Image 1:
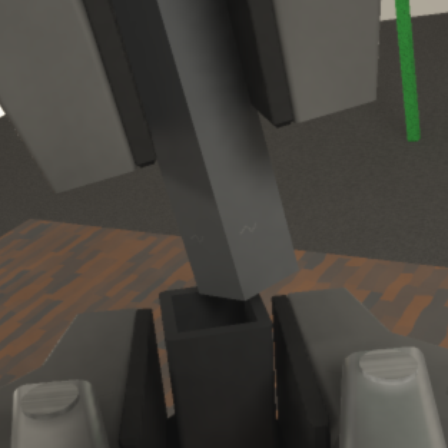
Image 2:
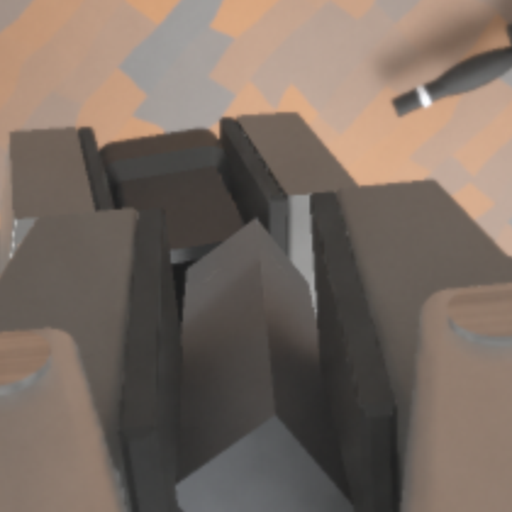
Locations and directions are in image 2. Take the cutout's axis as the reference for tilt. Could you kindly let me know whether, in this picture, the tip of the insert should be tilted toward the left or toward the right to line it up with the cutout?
The tip should be tilted toward the left.
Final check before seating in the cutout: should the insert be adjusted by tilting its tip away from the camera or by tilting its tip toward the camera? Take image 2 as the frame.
It should be adjusted by tilting its tip 12° toward the camera.
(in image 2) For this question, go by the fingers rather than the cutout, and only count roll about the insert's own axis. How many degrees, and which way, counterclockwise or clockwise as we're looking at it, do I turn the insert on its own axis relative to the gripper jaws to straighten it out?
33 degrees clockwise
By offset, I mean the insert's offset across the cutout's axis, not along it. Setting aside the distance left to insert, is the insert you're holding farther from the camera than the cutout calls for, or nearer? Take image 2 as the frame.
Nearer
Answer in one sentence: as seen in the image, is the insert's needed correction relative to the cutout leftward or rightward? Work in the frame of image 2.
Its needed correction is leftward.
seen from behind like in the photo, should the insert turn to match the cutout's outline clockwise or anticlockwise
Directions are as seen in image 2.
clockwise
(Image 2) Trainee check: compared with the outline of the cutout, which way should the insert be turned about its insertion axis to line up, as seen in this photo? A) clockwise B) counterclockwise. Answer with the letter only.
A
